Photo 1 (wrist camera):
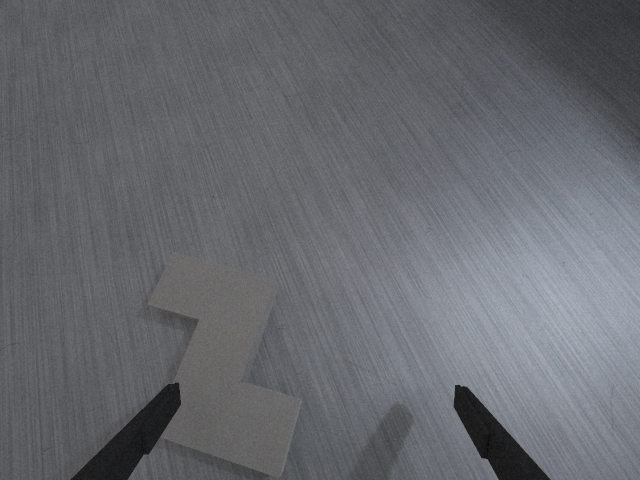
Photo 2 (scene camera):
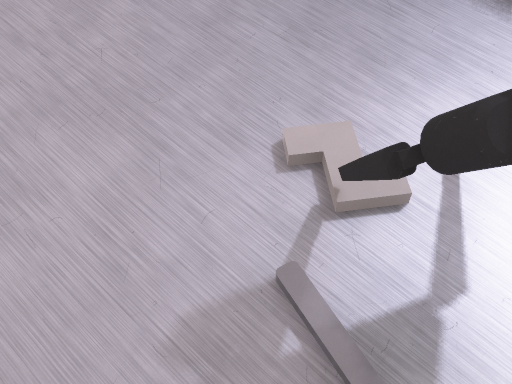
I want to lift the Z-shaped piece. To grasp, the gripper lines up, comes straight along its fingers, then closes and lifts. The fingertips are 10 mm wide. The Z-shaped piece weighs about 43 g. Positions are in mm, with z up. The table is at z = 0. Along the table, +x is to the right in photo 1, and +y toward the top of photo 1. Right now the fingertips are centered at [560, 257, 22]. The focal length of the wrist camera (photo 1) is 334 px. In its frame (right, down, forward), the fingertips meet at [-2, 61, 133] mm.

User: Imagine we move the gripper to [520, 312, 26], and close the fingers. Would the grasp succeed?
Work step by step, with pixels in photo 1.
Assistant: Open fingertips: [112, 262] and [349, 261]
Their height above the table: 26 mm
Way in: clear.
Between the pads: nothing. They close 13 mm short of it.
Answer: No

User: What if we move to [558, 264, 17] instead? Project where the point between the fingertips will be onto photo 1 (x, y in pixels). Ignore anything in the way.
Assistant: [312, 375]

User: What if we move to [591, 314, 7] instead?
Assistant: [378, 270]

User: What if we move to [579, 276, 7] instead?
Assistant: [360, 349]
